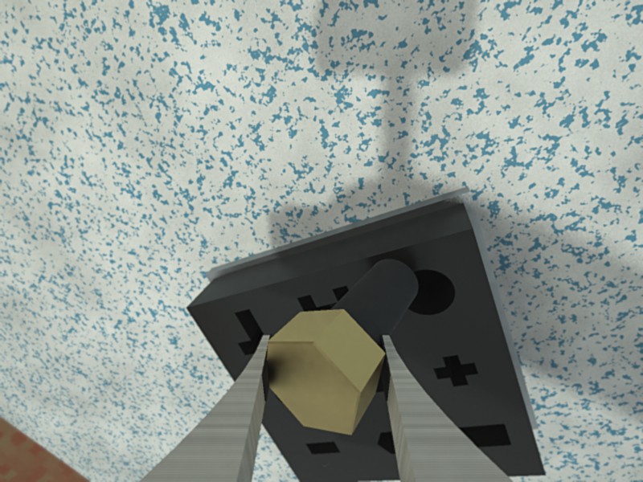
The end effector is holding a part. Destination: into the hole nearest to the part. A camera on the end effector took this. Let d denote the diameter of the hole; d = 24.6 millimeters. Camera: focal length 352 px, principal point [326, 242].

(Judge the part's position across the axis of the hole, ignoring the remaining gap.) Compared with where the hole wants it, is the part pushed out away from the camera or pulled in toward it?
Pulled in
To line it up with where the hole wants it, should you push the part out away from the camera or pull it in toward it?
Push out
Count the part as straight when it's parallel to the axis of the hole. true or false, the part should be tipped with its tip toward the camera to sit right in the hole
true
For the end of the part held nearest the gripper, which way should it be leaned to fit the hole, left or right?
right
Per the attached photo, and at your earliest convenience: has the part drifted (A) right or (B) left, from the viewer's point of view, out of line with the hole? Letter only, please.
B
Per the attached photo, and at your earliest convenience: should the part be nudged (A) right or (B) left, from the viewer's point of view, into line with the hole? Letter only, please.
A
